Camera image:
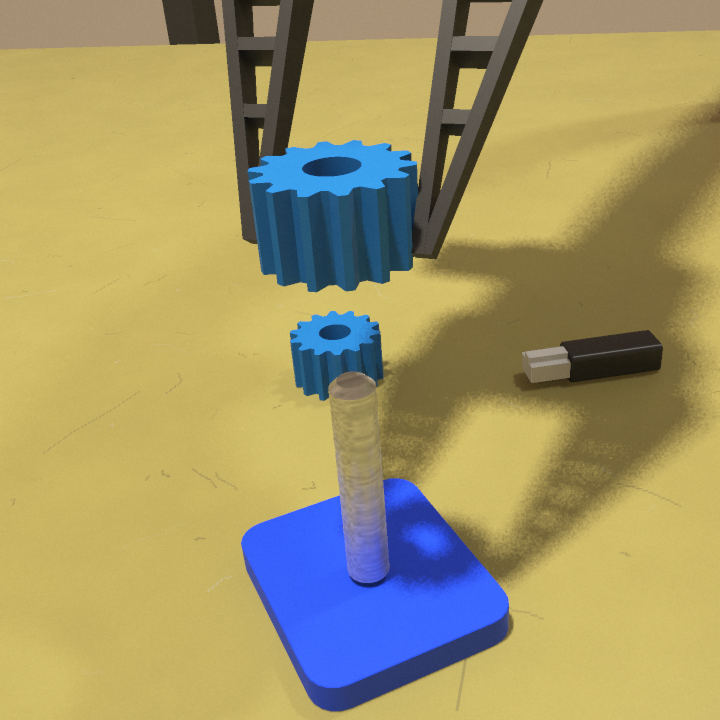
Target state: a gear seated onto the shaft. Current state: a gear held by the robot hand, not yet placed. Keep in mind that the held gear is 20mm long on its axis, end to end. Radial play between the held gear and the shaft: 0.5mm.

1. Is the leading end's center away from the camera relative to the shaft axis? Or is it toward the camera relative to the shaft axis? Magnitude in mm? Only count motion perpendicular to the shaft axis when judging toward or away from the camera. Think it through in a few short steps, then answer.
Leading end at [339, 256], shaft at [351, 379]
Gap along the axis ≈ 31.6 mm
Pushed straight on, it lands at [350, 380]
Its miss has a component of 0.4 px toward the camera
Scale that way ≈ 2.27 px/mm
Offset = 0.4 / 2.27 = 0.2 mm
=> toward, 0.2 mm

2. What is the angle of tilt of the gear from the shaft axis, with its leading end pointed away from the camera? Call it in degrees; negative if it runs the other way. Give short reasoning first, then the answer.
Leading end at [339, 256]
10 mm back along its center line: [335, 212]
If it were straight, that would be at [335, 212]
The difference has a component of 0.1 px toward the camera
At about 1.75 px/mm, that's 0.1 / 1.75 = 0.1 mm
Its top leans asin(0.1 / 10) = 1° that way, so its leading end points away from the camera
=> +1

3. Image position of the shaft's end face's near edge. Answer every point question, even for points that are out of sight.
[352, 388]

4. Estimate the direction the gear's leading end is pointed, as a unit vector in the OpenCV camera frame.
[0.07, 0.85, 0.52]

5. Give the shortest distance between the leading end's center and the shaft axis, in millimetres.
0.3 mm
